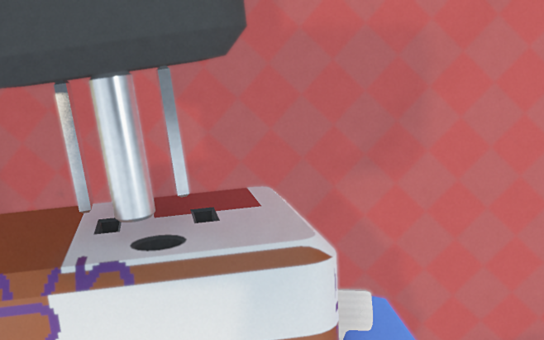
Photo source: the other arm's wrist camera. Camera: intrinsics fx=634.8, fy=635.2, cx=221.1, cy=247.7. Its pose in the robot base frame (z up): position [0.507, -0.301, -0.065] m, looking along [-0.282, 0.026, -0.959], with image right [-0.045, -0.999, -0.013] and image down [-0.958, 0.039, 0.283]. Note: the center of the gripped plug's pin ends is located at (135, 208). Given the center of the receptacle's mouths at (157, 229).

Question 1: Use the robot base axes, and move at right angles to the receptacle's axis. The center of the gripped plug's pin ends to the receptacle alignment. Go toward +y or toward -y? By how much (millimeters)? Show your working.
Move to the right ≈ 2.4 mm, along [0.04, -0.99, -0.15]
Move further from the camera ≈ -1.9 mm, along [0.00, 0.15, -0.99]
y: 2.4 × -0.99 + -1.9 × 0.15 = -2.7 mm
So: -y, 2.7 mm
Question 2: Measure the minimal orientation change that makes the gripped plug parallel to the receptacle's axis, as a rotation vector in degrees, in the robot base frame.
[0, -1, -3]
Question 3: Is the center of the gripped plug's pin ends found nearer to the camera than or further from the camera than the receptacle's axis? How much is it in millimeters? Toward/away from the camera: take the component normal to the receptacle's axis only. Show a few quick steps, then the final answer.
Tip at (135, 208), receptacle at (157, 229)
Gap along the axis ≈ 2.6 mm
Pushed straight in, it lands at (138, 228)
Its miss has a component of 3.8 px further from the camera
Scale that way ≈ 1.98 px/mm
Offset = 3.8 / 1.98 = 1.9 mm
So: further, 1.9 mm
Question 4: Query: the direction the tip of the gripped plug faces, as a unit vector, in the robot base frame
[-1.00, -0.09, 0.00]
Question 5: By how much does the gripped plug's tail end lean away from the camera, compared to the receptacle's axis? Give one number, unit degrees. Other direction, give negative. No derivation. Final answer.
1
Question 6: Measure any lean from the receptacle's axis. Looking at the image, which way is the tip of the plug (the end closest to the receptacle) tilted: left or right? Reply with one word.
right
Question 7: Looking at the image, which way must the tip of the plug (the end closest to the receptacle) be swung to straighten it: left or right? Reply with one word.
left
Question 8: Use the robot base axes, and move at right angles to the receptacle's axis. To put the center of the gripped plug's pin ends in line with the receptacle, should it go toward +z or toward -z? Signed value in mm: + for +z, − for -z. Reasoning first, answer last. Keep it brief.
Move to the right ≈ 2.4 mm, along [0.04, -0.99, -0.15]
Move further from the camera ≈ -1.9 mm, along [0.00, 0.15, -0.99]
z: 2.4 × -0.15 + -1.9 × -0.99 = 1.5 mm
So: 1.5
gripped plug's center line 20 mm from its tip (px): (105, 42)
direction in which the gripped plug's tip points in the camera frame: [0.14, 0.95, 0.28]
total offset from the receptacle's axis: 3.1 mm
